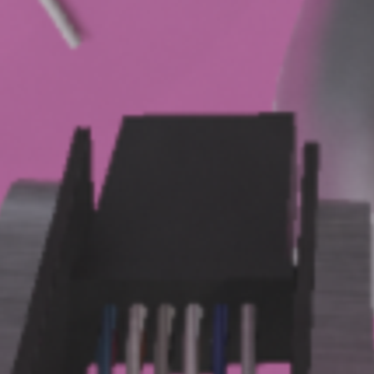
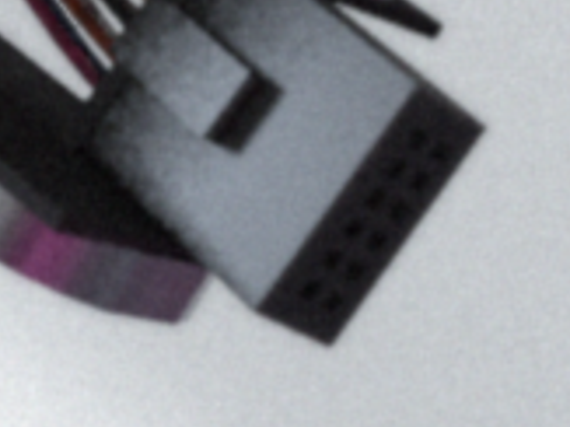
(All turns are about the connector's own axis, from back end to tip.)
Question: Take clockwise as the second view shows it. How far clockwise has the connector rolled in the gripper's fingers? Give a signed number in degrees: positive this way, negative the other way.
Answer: 5.0
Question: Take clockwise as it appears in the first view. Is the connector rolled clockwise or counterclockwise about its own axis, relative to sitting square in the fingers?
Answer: Counterclockwise
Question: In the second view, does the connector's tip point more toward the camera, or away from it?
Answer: Toward
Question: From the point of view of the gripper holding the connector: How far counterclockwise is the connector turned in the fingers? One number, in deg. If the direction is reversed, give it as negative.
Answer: 5.0
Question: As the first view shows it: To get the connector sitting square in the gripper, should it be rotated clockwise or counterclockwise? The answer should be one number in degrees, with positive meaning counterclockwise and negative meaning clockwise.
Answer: -5.0
